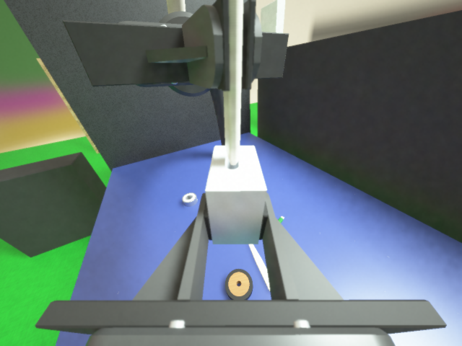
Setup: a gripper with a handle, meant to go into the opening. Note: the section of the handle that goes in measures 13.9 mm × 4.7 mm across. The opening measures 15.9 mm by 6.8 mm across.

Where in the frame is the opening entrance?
(232, 161)
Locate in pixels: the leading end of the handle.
(232, 160)
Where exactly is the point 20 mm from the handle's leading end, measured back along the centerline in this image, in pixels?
(231, 120)
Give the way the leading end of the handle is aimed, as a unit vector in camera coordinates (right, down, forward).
[0.01, 0.82, 0.57]
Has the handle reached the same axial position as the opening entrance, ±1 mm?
Yes
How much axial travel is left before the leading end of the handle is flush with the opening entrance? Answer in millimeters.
0 mm
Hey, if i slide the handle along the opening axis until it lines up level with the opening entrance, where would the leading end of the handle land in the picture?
(232, 161)
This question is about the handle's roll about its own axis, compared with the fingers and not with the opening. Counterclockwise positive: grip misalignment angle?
-9°
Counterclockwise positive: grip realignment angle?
+9°
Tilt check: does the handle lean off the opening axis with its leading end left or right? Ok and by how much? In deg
0°
